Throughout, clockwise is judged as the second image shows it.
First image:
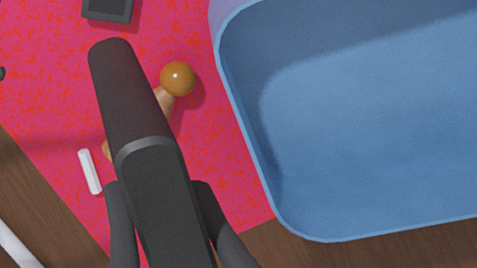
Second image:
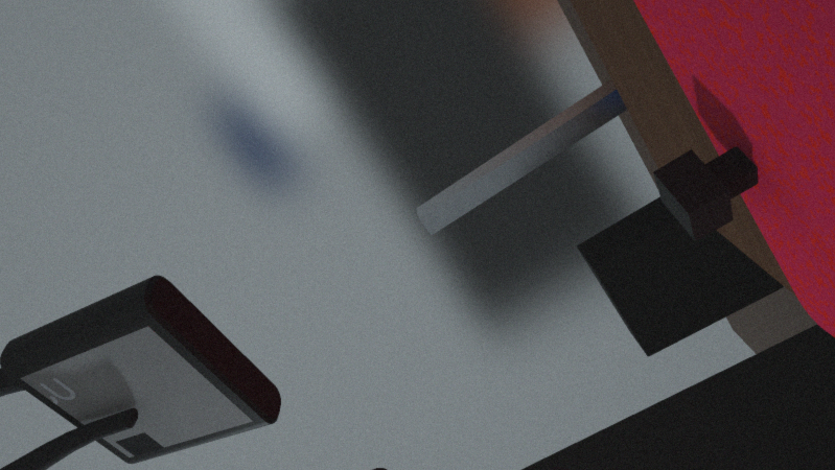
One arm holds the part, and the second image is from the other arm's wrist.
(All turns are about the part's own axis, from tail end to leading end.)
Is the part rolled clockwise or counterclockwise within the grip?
Clockwise
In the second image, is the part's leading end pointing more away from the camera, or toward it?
Toward
